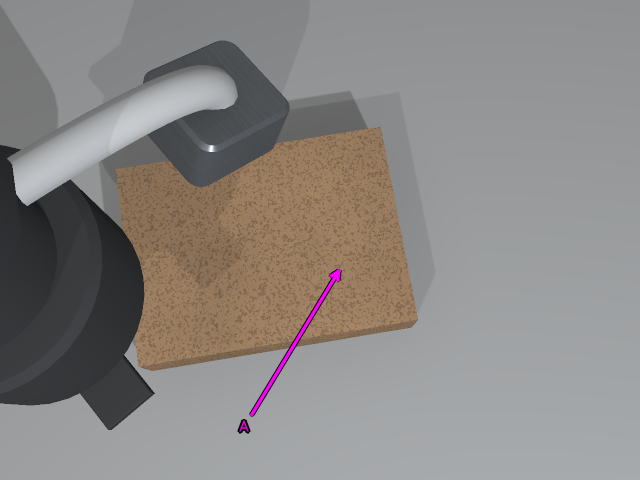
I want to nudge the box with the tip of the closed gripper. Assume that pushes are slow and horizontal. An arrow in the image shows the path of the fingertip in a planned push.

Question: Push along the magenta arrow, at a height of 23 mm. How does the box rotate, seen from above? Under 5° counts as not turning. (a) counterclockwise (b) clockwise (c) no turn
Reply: a
